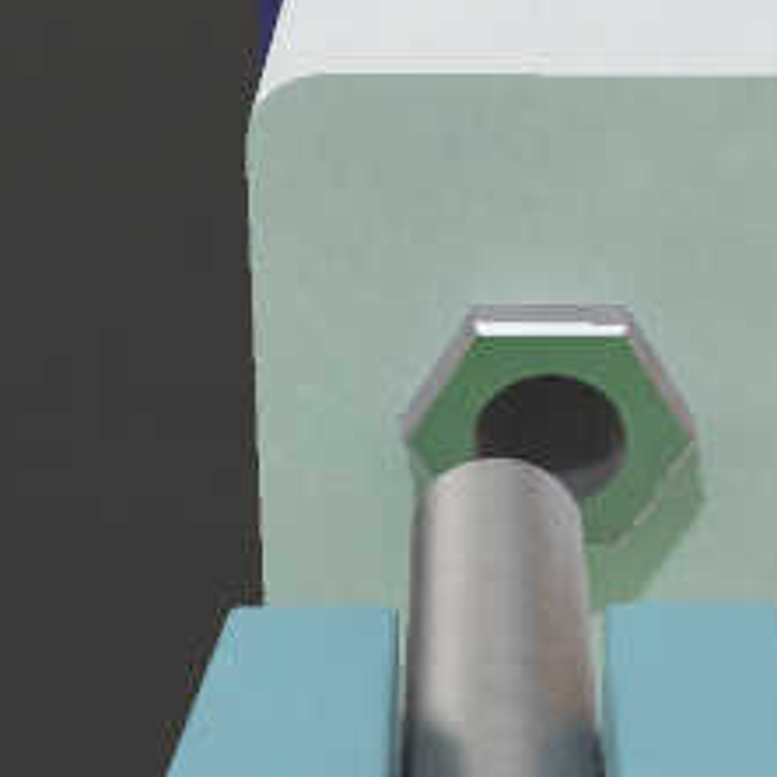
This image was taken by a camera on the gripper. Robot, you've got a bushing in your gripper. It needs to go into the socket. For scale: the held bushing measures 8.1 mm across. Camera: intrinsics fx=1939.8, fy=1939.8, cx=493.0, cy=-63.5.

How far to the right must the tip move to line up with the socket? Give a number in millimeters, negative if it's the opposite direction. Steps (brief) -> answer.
Tip at (496, 531), socket at (549, 442)
Gap along the axis ≈ 22.9 mm
Pushed straight in, it lands at (494, 293)
Its miss has a component of 50.2 px to the left
Scale that way ≈ 16.88 px/mm
Offset = 50.2 / 16.88 = 3.0 mm
Final answer: 3.0
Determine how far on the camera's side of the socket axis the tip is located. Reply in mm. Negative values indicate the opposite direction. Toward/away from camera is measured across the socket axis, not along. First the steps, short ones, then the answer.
Tip at (496, 531), socket at (549, 442)
Gap along the axis ≈ 22.9 mm
Pushed straight in, it lands at (494, 293)
Its miss has a component of 150.8 px nearer to the camera
Scale that way ≈ 14.8 px/mm
Offset = 150.8 / 14.8 = 10.2 mm
Final answer: 10.2
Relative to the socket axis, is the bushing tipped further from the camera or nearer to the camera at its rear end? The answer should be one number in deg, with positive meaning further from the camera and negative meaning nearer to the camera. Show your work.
If it were straight, the bushing would be seen about 36° from end-on
It's seen about 36° from end-on
Its rear end leans 36 - 36 = 0°
Final answer: 0
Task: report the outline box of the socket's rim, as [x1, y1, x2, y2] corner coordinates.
[472, 375, 626, 507]
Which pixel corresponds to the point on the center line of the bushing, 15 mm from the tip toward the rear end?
(502, 764)
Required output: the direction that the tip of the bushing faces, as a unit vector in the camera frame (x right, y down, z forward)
[-0.02, -0.33, 0.94]
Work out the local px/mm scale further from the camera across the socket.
14.4
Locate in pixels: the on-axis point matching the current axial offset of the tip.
(563, 707)
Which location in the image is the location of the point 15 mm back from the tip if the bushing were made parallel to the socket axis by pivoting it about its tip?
(498, 761)
